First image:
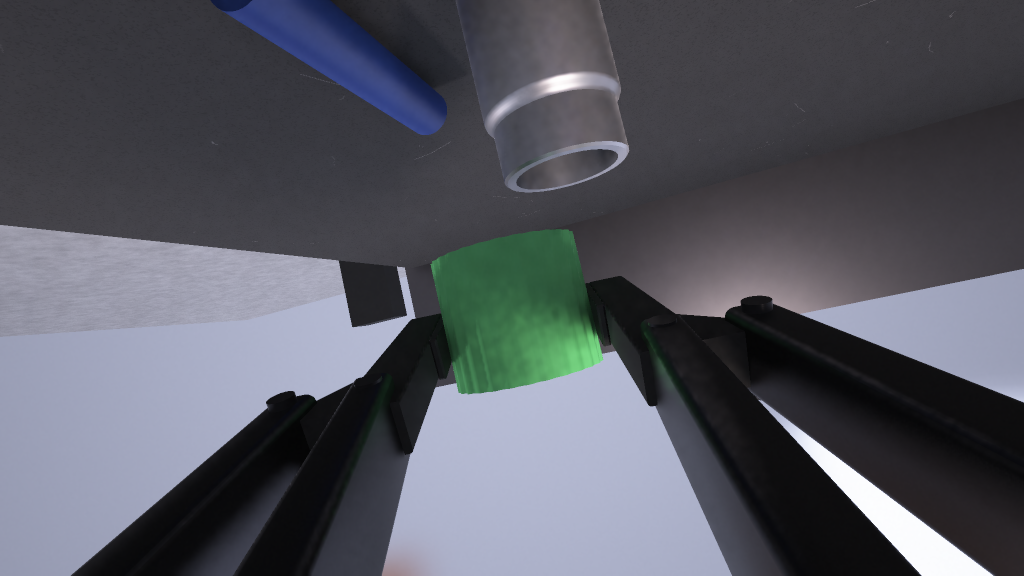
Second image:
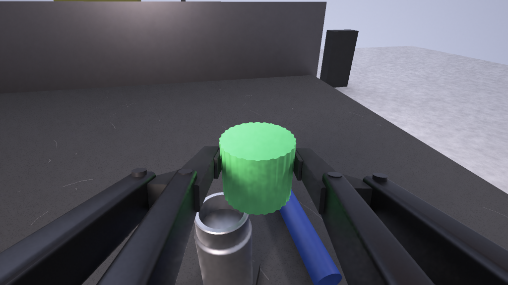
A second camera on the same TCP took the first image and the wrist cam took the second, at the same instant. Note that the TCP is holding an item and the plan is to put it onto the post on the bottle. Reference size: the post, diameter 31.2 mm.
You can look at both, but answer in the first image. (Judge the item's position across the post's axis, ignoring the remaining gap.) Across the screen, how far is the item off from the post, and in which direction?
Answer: 20 mm to the left
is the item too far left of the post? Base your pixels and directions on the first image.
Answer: yes
